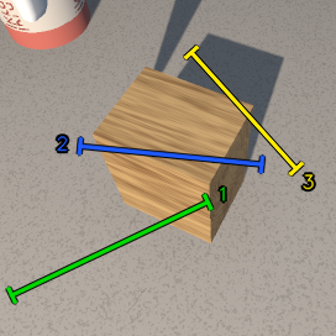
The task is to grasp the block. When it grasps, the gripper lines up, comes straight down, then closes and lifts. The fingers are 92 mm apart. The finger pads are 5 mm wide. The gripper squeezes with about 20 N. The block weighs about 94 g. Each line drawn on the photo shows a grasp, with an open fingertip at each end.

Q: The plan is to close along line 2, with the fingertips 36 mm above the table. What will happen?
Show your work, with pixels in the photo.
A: Open fingertips: (80, 146) and (261, 164)
Way in: clear.
The fingers overlap it by 30 mm from their tips.
Width at the pads: 59 mm
Once gripped, the pads press on it about 15° from head-on.
Weight: about 94 g
Center of mass: (180, 161), 1 mm horizontally from the middle of where it's gripped
The pads can hold that.
Answer: It's held firmly, and lifts cleanly.
